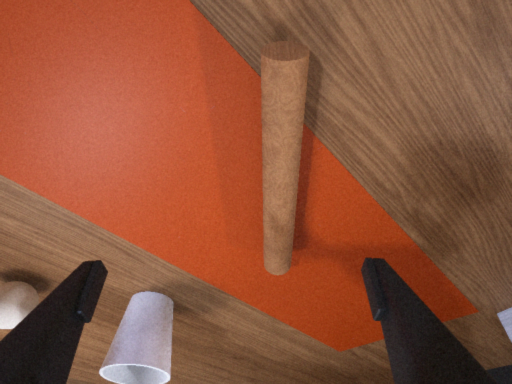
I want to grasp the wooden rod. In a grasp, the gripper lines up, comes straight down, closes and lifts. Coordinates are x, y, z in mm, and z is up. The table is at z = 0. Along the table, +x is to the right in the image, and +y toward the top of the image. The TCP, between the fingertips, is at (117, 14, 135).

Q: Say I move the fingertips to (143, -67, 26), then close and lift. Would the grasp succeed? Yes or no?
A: No

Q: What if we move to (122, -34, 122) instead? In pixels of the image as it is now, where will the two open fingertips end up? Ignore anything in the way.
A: (156, 296) and (344, 294)

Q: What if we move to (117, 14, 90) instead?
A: (137, 178) and (340, 175)

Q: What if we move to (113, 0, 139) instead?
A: (103, 294) and (346, 292)

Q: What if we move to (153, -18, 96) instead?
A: (222, 233) and (404, 231)

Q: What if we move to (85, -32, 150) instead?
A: (52, 356) and (270, 355)

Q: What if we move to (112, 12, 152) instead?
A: (77, 312) and (358, 310)

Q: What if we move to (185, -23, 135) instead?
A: (289, 312) and (502, 311)
